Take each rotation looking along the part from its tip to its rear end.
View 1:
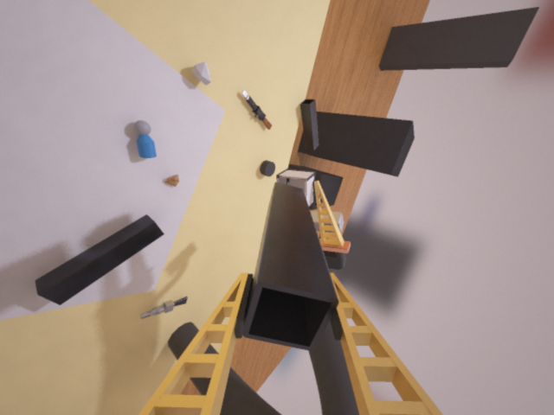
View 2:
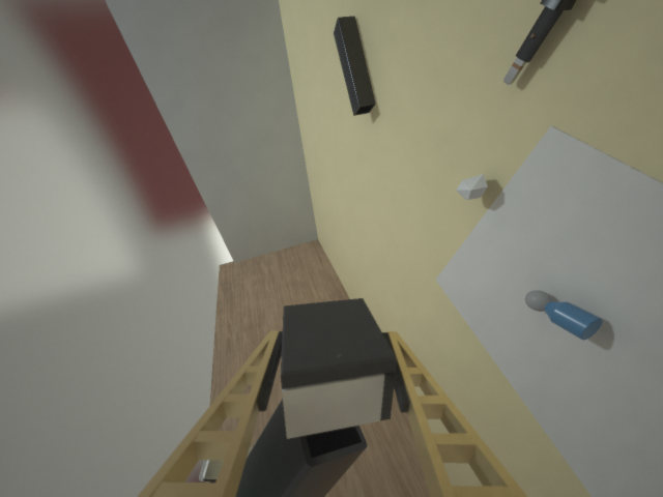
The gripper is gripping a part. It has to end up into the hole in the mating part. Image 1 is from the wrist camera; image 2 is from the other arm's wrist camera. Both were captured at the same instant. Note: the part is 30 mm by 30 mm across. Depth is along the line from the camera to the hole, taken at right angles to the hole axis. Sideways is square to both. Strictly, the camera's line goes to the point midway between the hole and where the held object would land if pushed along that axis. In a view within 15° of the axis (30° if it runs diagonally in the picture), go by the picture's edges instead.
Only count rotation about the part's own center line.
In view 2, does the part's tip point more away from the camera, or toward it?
Toward
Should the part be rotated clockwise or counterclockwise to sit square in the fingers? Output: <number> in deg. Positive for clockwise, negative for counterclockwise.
16
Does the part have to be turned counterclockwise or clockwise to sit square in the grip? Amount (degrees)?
16° clockwise
